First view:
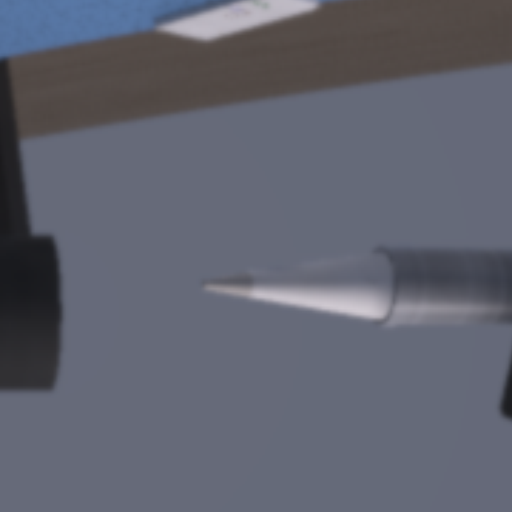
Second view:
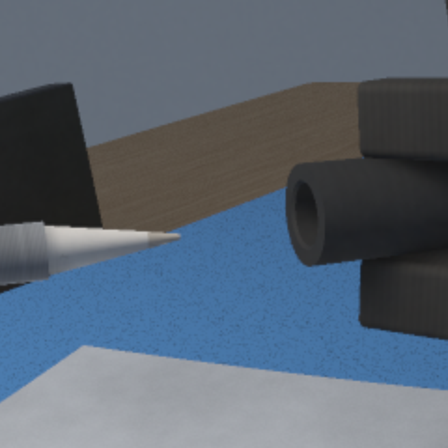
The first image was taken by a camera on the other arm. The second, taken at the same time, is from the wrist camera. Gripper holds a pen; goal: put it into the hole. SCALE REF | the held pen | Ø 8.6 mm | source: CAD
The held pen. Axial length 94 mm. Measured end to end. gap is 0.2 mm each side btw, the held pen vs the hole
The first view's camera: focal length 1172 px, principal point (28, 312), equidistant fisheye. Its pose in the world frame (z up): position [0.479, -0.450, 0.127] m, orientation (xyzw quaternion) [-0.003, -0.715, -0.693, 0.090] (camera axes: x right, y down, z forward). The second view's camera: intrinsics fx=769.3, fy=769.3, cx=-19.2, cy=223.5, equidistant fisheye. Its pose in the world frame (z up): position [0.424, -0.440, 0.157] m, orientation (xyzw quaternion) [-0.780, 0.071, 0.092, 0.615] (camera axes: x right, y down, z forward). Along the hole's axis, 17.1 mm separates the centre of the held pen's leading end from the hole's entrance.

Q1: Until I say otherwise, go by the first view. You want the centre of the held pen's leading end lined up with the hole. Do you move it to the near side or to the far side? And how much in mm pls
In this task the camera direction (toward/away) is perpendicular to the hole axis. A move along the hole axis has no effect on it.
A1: Near side, 7 mm

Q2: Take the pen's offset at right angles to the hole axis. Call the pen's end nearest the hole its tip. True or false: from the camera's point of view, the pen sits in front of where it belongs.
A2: False

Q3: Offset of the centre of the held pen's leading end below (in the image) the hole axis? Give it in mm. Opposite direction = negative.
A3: -3

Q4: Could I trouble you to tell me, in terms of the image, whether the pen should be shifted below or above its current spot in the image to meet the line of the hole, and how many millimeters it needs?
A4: Below, 3 mm
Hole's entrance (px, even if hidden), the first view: (50, 312)
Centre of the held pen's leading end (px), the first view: (203, 284)
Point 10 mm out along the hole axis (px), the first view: (152, 312)
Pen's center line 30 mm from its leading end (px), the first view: (459, 286)
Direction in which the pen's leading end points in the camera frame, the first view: [-0.99, 0.00, -0.12]
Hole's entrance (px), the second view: (304, 215)
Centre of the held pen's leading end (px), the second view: (179, 236)
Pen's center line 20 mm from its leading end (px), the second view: (46, 250)
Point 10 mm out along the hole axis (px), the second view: (239, 222)
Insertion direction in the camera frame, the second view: [0.99, -0.10, -0.03]
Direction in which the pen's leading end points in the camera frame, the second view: [0.99, -0.10, -0.03]
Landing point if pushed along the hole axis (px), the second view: (285, 225)
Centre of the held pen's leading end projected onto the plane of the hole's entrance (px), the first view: (40, 283)
